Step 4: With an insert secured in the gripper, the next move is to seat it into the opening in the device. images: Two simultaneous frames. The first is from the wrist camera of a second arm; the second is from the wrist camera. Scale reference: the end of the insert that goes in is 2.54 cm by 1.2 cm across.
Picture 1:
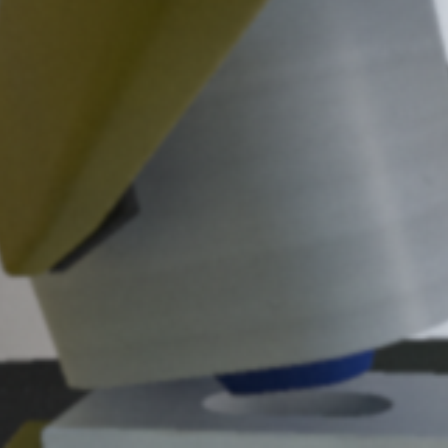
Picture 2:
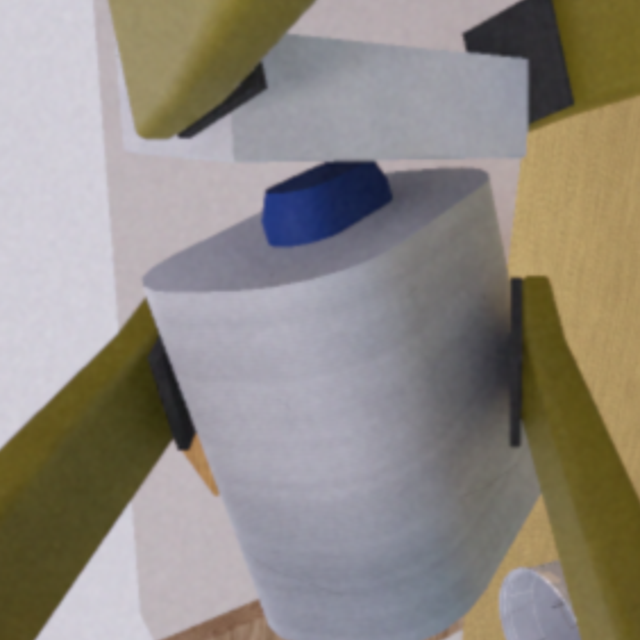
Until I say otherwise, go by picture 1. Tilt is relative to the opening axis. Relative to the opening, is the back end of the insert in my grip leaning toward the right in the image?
No
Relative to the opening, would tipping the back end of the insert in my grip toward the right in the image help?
Yes
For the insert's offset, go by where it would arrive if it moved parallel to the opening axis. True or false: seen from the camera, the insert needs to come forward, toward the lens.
True
